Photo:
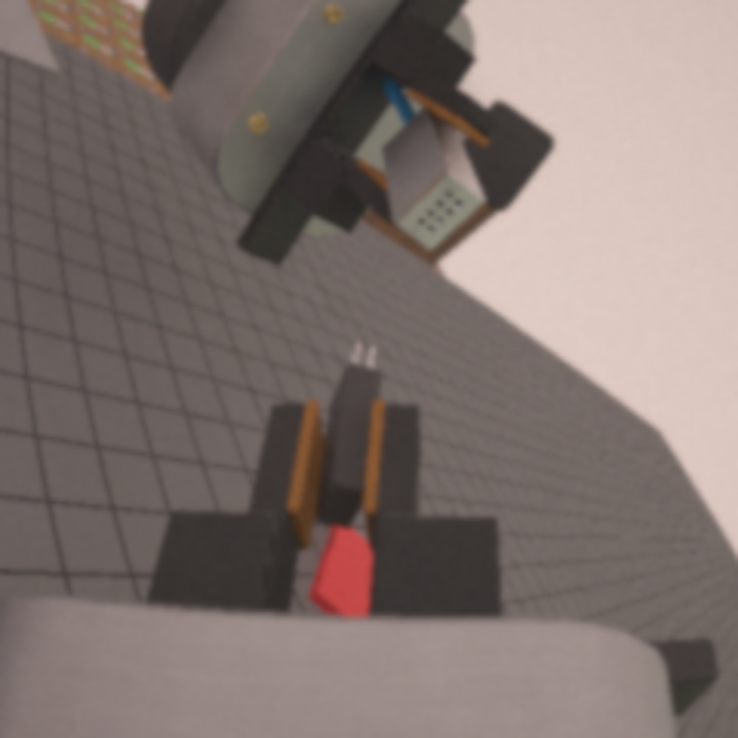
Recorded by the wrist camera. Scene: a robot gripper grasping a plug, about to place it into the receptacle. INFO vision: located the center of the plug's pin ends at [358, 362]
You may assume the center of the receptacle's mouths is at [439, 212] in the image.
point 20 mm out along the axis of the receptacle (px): [454, 269]
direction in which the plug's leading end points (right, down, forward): [0.03, -0.74, 0.67]
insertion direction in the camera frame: [-0.09, -0.72, 0.69]
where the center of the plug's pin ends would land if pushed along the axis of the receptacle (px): [355, 300]
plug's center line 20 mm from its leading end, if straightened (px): [363, 442]
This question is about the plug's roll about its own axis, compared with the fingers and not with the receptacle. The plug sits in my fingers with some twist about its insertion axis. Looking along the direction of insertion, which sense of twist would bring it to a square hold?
Counterclockwise
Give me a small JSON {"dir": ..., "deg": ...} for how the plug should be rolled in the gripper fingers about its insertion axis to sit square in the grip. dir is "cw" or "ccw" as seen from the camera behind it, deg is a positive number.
{"dir": "ccw", "deg": 22.8}
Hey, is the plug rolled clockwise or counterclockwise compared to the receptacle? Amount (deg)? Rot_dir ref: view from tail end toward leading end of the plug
21.9° counterclockwise
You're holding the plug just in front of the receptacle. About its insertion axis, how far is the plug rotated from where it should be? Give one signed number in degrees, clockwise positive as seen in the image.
-21.9°
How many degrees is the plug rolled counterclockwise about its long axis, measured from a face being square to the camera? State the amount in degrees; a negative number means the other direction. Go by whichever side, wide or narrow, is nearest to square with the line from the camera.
-12.8
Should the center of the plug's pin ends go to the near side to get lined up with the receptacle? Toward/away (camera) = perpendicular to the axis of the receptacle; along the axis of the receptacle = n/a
yes
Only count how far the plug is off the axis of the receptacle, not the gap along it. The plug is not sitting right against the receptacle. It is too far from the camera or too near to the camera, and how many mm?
Too far from the camera, by 17.4 mm.
